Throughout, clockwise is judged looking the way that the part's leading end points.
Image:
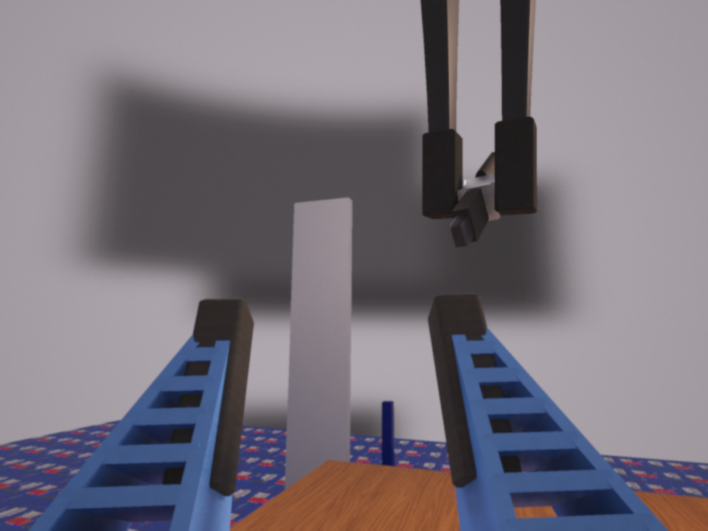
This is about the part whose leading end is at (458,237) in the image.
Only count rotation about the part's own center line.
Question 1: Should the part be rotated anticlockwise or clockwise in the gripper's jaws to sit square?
Anticlockwise
